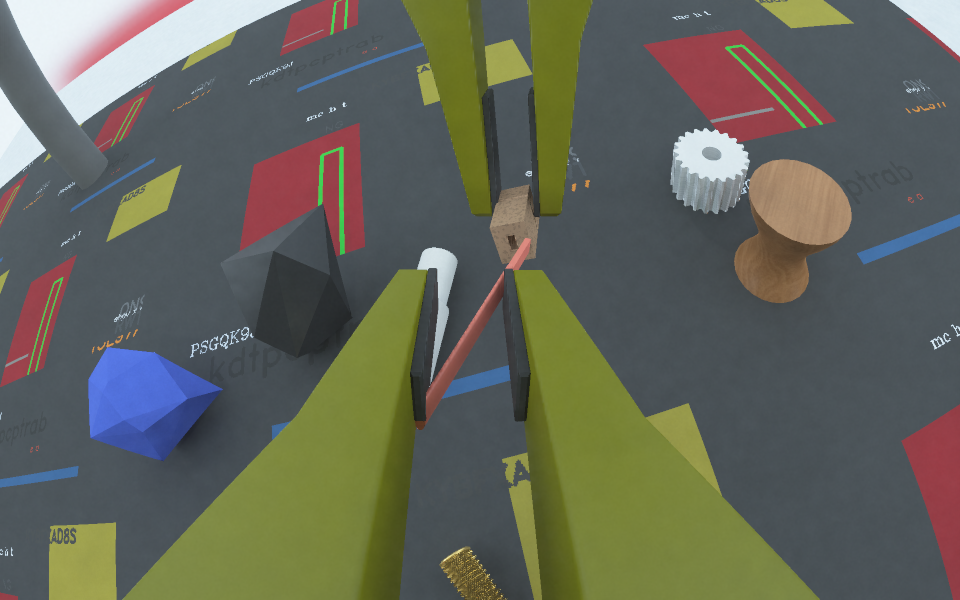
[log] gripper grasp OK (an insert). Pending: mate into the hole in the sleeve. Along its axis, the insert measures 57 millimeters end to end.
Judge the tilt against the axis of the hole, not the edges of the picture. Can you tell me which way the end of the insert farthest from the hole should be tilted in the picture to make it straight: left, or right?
Right
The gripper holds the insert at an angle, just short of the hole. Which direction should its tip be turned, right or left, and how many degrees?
Left, 13 degrees
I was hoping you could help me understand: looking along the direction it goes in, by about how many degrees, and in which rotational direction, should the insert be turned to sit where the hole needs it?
22° counterclockwise
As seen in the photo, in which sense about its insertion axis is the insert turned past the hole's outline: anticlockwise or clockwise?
clockwise
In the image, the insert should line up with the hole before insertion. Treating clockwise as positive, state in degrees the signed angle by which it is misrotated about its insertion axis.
+22°
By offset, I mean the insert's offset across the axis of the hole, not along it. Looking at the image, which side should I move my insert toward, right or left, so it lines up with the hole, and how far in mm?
Left, 3.7 mm
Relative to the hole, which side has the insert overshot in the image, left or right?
Right
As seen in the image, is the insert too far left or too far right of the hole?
Too far right
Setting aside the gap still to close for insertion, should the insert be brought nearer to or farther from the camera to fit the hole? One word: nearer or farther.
farther
